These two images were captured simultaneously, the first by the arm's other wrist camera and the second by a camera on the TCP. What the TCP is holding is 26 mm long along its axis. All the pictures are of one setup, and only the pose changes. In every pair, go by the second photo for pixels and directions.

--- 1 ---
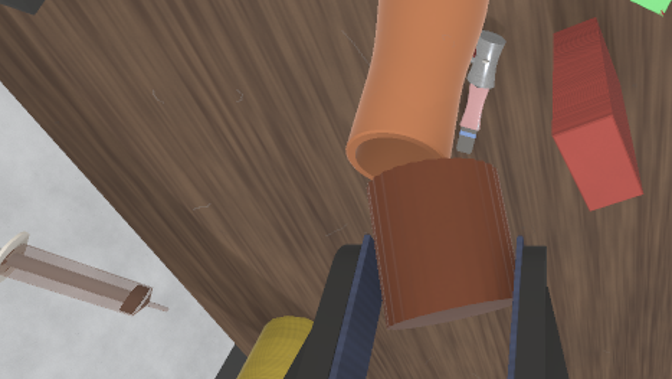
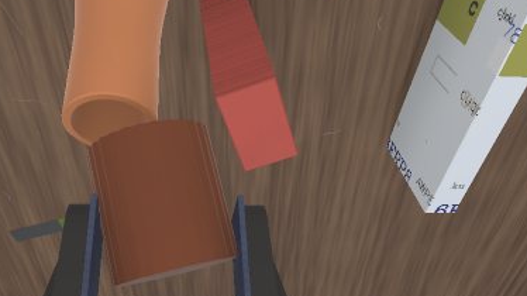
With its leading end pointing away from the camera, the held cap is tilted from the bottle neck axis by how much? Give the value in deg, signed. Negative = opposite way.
-16
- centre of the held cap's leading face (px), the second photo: (148, 143)
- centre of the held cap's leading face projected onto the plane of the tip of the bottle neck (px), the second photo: (149, 124)

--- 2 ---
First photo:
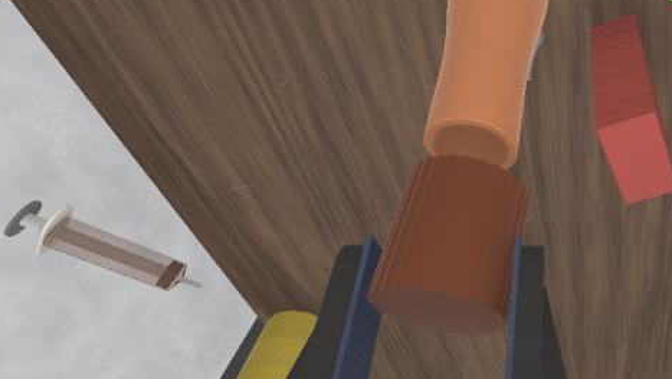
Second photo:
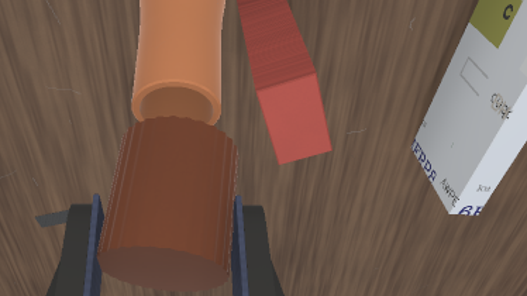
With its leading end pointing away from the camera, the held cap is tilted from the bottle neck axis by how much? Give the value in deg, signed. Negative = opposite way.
-1
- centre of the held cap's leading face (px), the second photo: (180, 151)
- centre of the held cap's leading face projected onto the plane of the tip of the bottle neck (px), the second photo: (181, 117)

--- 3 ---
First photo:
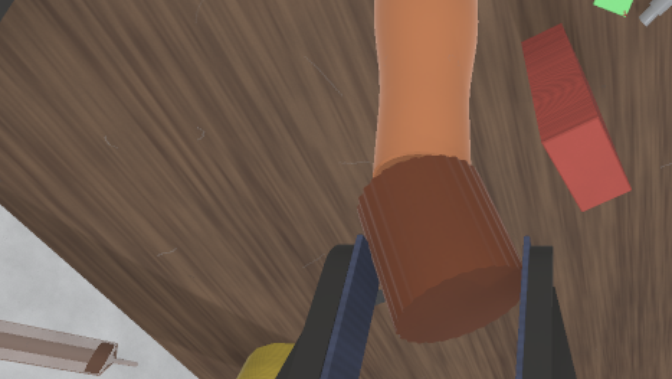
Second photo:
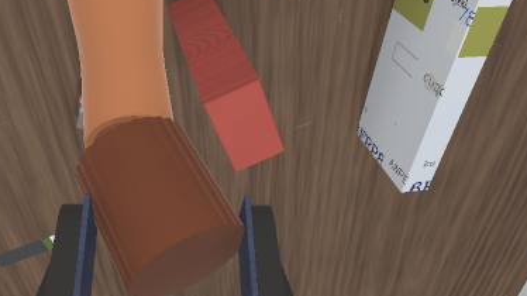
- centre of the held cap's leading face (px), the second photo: (132, 158)
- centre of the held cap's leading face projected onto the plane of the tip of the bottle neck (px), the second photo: (131, 142)

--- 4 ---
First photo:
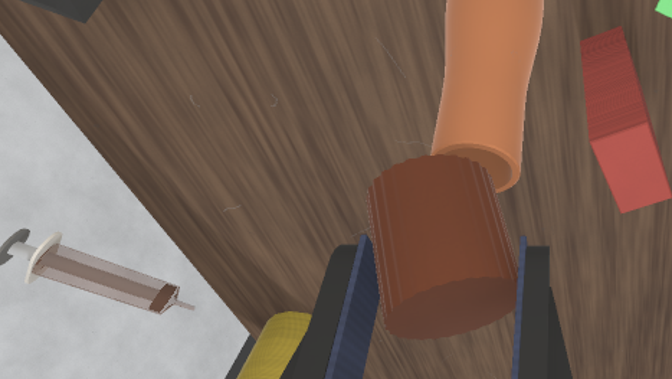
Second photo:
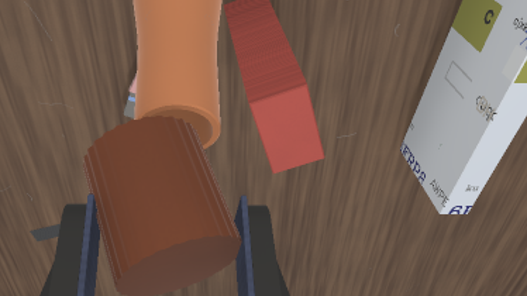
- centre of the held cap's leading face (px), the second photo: (142, 154)
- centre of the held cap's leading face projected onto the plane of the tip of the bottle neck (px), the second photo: (143, 123)

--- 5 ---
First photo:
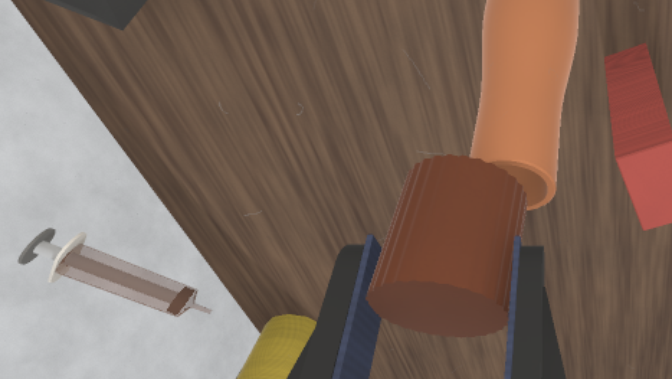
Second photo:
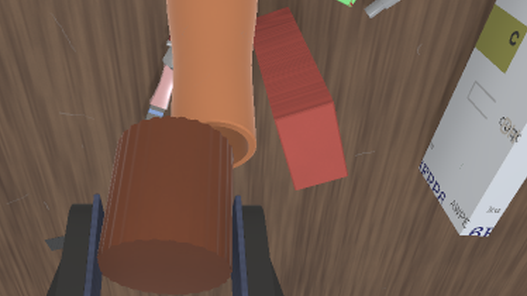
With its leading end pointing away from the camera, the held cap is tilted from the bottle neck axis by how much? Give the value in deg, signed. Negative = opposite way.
2
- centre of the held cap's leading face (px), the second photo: (175, 154)
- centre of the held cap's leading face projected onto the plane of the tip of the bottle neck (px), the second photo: (176, 139)

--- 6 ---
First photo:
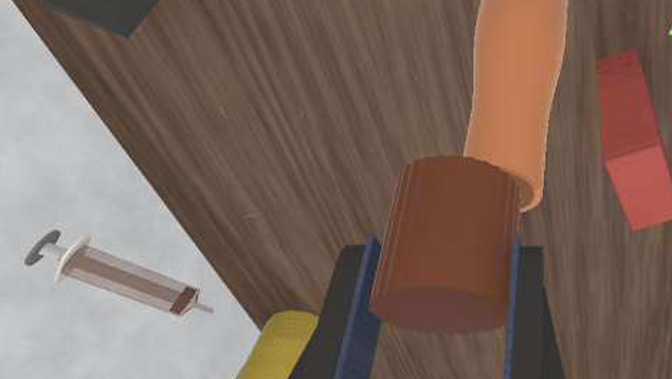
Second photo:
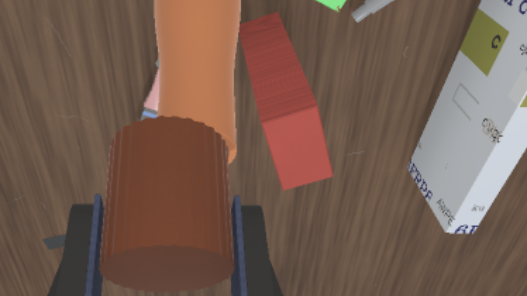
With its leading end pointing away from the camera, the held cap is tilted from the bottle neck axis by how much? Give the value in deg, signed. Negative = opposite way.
-1
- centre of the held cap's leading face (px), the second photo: (168, 152)
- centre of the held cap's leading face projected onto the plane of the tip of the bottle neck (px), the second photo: (170, 124)
